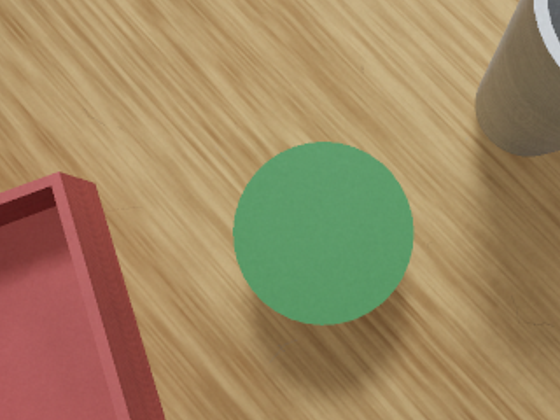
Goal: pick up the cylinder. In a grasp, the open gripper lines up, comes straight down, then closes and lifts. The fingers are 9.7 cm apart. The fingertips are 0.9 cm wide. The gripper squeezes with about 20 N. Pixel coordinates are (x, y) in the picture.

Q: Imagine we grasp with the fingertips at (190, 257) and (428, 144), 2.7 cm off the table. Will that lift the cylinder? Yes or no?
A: Yes
